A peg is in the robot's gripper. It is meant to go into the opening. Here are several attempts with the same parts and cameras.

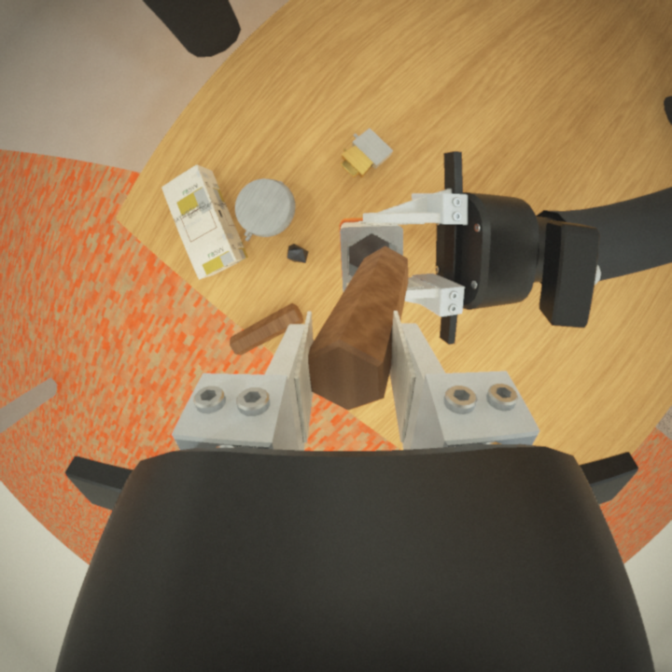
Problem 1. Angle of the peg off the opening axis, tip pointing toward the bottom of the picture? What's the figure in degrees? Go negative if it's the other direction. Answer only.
-8
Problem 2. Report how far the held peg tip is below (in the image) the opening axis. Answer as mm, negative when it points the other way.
2.7
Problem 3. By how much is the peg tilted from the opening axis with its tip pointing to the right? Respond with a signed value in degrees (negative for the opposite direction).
13
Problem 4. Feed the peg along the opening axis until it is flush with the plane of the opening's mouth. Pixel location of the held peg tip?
(385, 266)
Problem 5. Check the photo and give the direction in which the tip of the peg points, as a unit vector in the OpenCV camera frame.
[0.27, -0.52, 0.81]

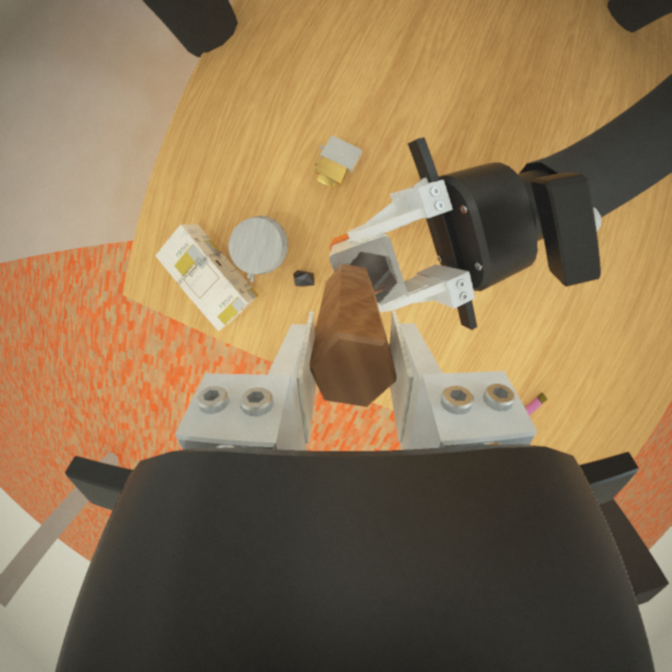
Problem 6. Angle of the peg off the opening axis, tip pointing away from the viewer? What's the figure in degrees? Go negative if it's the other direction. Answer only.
0
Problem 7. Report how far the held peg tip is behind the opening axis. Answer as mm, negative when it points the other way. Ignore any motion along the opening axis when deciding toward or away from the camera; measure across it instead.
2.1
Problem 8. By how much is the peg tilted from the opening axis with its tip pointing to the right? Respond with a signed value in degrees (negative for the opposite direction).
0
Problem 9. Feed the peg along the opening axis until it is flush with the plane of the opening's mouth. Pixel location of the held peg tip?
(349, 285)
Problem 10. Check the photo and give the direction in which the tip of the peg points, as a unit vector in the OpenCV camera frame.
[0.03, -0.41, 0.91]

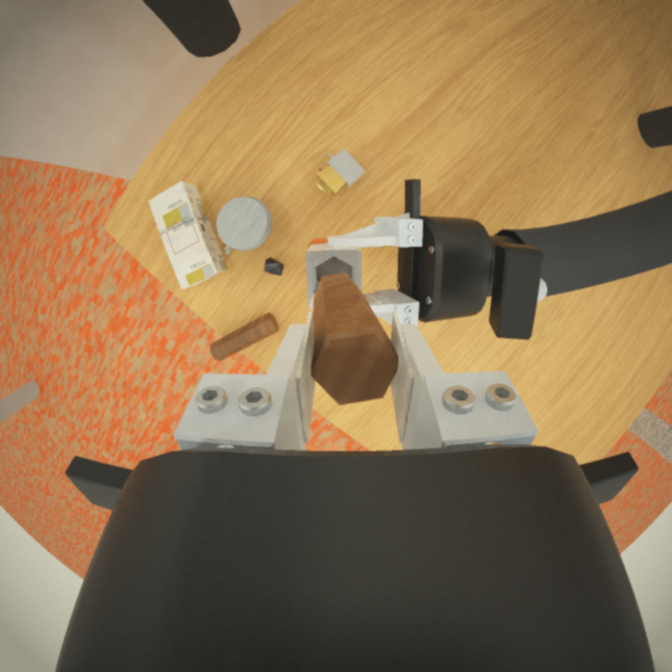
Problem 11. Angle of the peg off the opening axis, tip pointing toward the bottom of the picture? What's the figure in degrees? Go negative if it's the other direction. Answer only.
2
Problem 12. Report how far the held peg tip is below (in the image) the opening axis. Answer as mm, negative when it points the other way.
1.6
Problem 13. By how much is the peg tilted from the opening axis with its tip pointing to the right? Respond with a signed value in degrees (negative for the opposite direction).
-3
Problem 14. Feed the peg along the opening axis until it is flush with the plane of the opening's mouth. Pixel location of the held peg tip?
(336, 283)
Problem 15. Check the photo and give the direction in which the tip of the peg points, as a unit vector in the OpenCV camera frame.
[-0.06, -0.35, 0.93]
